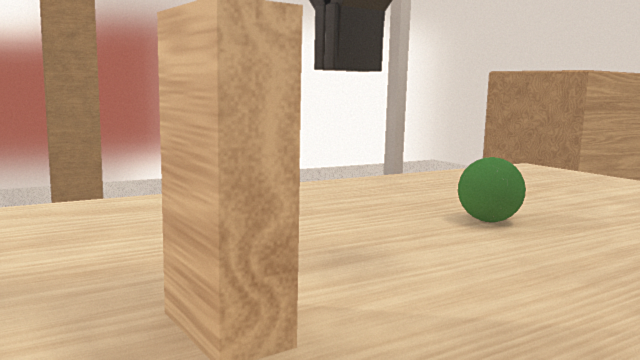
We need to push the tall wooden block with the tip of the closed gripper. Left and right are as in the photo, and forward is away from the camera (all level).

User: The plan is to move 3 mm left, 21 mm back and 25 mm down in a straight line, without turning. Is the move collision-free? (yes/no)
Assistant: yes
